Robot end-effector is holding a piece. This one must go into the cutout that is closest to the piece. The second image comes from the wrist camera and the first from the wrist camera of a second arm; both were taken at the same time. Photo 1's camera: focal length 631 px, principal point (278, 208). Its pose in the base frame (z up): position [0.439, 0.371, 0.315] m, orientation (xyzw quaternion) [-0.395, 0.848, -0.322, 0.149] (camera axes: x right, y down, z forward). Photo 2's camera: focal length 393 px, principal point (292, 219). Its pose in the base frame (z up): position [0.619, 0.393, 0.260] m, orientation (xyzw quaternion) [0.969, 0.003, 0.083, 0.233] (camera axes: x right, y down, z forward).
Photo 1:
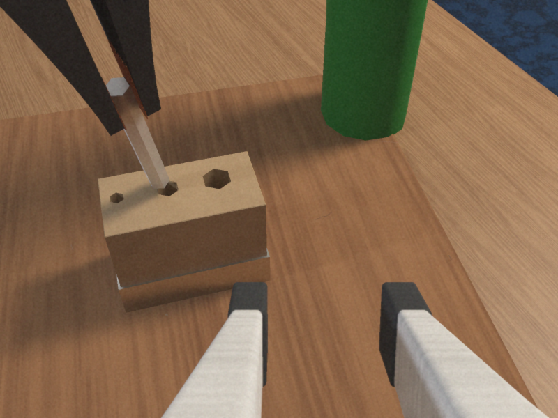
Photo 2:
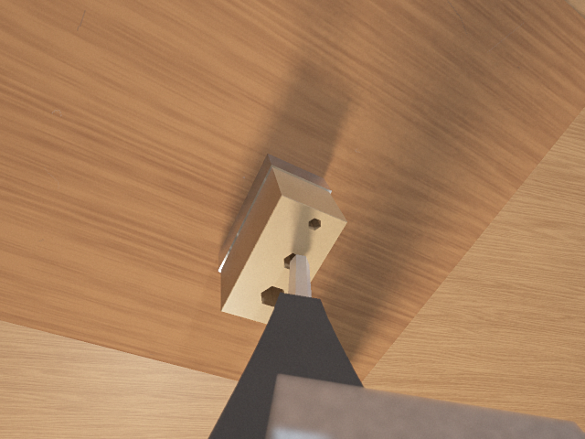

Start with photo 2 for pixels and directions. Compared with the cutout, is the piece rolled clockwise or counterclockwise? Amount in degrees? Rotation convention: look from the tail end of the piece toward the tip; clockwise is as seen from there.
17 degrees counterclockwise

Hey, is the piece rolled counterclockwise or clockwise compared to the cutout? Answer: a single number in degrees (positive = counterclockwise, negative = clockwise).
17

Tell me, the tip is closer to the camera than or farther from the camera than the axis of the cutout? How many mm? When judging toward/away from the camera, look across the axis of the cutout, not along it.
1 mm closer

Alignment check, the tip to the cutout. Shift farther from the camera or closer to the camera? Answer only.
Farther

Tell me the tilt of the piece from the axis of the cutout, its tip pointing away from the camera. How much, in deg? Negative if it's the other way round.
15

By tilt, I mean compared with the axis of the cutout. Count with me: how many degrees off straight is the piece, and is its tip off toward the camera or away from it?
15 degrees, away from the camera.

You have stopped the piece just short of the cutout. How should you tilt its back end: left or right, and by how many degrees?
Right, 6°

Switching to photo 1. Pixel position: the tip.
(159, 180)

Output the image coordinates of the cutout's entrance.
(167, 188)

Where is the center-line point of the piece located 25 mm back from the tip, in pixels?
(148, 157)

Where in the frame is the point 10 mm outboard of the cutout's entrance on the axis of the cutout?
(164, 175)

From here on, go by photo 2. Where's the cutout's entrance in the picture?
(292, 261)

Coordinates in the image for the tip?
(299, 262)

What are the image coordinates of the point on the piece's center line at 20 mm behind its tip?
(299, 276)

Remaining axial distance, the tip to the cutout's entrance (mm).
5 mm

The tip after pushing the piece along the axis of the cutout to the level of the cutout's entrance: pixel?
(298, 258)

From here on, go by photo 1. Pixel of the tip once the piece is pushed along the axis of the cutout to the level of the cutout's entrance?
(160, 187)

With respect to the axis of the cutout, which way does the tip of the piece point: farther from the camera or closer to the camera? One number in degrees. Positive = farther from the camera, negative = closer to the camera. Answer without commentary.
15

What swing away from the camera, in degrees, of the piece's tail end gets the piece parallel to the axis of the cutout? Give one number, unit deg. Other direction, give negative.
15
